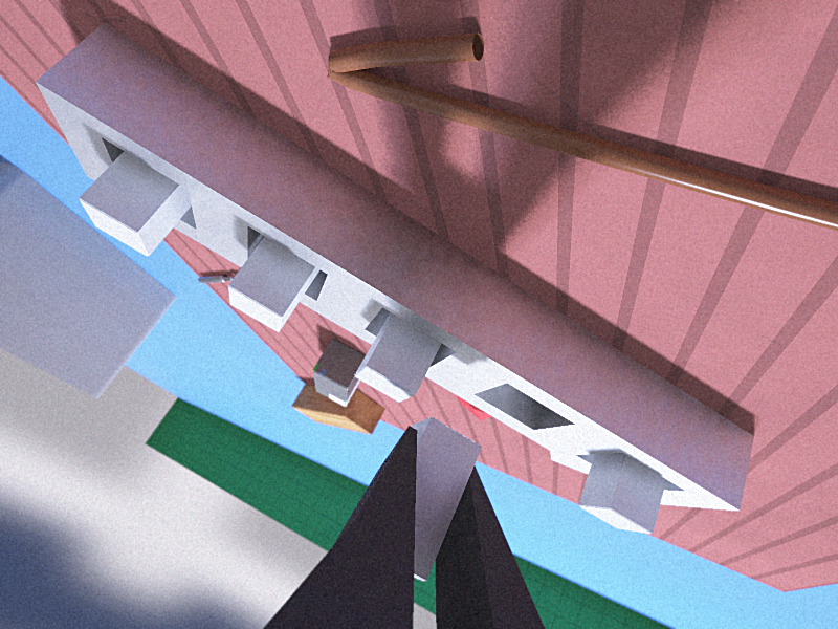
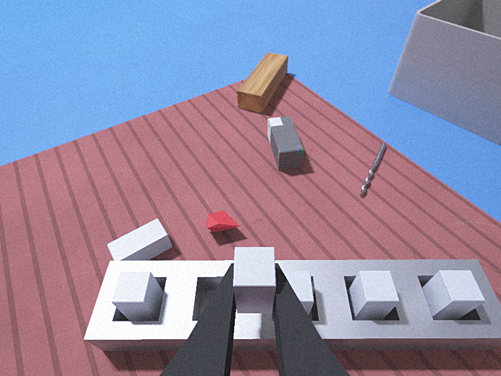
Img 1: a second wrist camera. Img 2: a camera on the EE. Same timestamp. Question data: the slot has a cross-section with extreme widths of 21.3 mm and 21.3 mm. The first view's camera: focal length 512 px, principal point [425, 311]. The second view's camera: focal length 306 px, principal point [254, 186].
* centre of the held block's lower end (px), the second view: [254, 295]
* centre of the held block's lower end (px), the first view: [446, 434]
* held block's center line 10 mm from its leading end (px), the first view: [428, 472]
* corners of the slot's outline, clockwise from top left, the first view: [473, 394], [507, 382], [575, 424], [533, 430]
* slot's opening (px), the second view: [216, 297]
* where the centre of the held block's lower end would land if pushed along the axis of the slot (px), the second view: [255, 310]
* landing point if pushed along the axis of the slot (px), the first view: [475, 371]
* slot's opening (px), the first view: [521, 408]
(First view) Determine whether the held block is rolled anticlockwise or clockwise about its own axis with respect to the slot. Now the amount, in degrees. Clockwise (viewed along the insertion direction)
0 degrees
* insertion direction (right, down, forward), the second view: [0.01, 0.65, 0.76]
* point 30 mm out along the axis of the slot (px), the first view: [478, 515]
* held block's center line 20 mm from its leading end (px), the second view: [254, 277]
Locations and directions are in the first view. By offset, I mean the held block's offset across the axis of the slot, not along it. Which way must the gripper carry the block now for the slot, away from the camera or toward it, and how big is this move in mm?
Away from the camera, 12 mm.
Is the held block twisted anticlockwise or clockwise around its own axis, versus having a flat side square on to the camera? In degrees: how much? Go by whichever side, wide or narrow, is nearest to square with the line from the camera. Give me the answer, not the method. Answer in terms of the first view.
17 degrees clockwise
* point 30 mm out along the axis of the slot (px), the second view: [209, 269]
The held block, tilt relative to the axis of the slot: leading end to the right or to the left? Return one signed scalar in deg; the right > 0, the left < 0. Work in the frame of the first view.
0
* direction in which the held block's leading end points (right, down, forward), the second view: [0.00, 0.61, 0.79]
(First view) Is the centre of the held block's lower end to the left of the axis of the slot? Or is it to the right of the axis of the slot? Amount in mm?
15 mm left
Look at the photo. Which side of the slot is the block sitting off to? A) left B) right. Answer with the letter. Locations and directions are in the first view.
A
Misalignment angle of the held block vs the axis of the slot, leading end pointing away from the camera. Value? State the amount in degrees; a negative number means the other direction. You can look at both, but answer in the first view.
3
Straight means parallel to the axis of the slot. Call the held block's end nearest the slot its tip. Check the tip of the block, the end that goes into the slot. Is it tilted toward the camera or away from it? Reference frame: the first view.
Away from it
